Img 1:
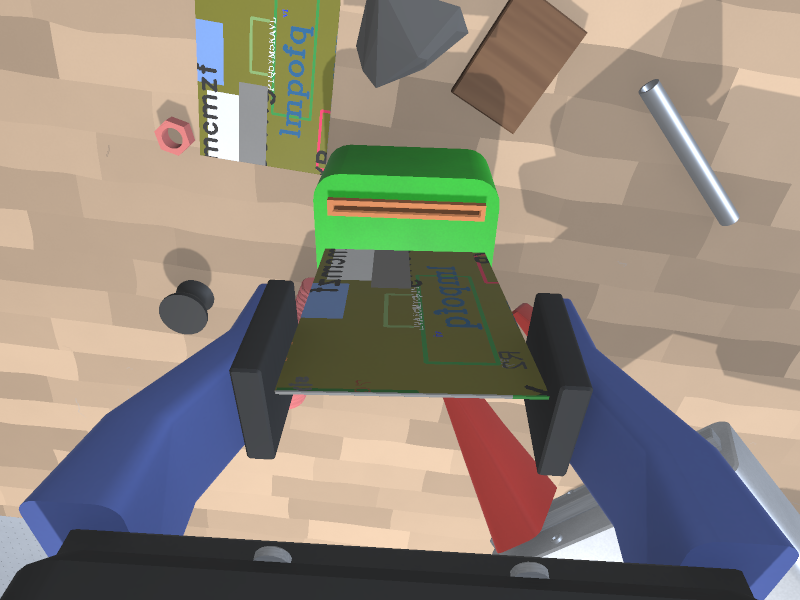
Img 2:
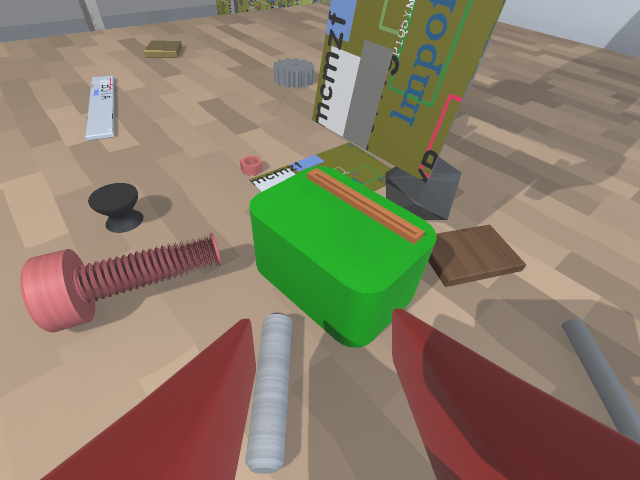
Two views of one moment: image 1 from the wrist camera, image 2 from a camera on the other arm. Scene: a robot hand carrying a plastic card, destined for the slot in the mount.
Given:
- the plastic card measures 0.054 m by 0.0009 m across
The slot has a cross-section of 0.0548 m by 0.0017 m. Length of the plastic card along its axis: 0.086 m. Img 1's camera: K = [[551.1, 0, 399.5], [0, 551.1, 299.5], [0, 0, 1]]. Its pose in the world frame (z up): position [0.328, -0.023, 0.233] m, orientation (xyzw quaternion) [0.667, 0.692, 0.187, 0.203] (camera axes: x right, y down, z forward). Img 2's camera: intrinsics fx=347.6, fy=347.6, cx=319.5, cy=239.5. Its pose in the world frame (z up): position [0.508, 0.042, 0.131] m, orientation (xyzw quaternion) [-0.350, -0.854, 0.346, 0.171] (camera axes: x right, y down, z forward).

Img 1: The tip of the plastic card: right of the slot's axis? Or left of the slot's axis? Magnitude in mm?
0.4 mm right
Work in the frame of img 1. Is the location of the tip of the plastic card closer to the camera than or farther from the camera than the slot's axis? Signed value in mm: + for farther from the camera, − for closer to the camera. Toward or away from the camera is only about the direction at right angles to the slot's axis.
+3.8
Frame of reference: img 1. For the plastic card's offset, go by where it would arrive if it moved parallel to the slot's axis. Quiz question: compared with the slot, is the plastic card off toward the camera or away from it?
Away from it
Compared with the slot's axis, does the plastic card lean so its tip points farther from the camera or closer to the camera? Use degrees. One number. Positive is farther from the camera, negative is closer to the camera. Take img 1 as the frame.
+8
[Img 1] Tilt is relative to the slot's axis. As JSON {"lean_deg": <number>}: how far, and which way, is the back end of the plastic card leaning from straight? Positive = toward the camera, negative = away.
{"lean_deg": 8}
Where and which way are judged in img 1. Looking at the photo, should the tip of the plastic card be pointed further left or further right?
It should be pointed further right.
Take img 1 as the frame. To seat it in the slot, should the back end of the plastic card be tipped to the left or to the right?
left
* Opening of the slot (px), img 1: (406, 210)
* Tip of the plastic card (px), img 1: (405, 251)
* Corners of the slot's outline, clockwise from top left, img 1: (334, 206), (477, 211), (477, 215), (335, 210)
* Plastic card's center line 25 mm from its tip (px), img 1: (406, 279)
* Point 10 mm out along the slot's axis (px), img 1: (405, 221)
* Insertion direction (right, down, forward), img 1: [0.03, -0.53, 0.85]
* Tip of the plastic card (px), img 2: (364, 148)
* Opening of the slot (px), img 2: (360, 199)
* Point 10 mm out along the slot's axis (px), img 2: (364, 180)
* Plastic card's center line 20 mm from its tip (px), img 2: (379, 92)
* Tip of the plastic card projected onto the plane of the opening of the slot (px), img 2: (355, 204)
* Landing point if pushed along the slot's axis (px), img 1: (406, 220)
